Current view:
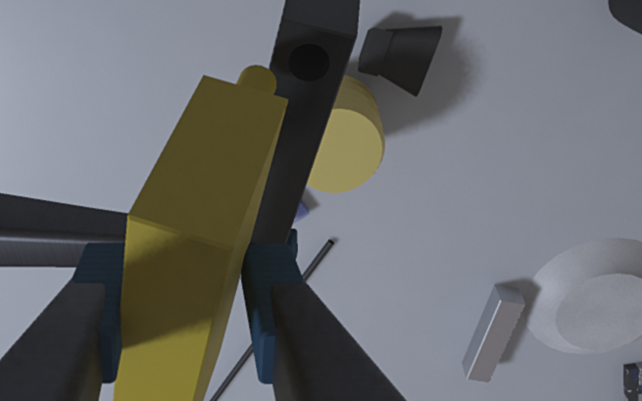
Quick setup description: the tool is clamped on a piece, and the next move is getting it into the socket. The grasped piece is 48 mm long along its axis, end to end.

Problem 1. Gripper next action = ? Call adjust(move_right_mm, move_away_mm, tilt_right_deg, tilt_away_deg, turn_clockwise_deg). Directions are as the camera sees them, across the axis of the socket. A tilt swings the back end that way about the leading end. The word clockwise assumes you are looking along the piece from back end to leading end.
adjust(7.5, -2.1, 5, -1, 1)

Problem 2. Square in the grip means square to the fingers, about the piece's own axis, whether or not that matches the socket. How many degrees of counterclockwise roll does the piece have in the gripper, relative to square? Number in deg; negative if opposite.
-7
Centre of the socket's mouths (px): [276, 170]
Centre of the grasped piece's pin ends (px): [234, 186]
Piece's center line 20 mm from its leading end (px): [206, 255]
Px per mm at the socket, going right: 5.1
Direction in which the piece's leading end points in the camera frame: [0.28, -0.71, 0.65]
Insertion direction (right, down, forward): [0.18, -0.72, 0.67]
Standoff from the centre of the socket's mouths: 5 mm
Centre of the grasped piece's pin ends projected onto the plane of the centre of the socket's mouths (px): [238, 171]
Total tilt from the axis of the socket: 5°
